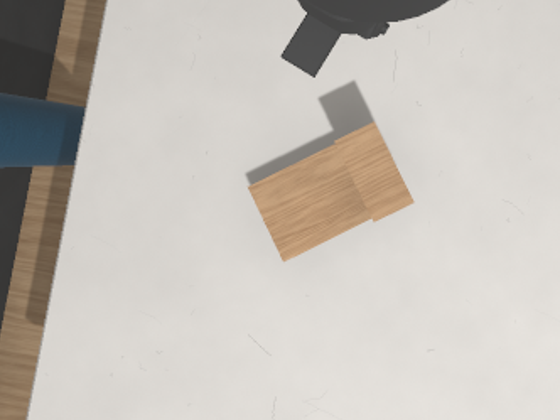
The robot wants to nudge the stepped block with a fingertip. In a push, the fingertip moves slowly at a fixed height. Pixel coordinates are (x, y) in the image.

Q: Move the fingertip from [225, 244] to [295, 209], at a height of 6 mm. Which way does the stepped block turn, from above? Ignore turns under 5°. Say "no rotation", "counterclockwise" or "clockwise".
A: no rotation

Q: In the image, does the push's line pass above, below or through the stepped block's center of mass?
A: Through it

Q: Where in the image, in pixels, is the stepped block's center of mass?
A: [348, 183]
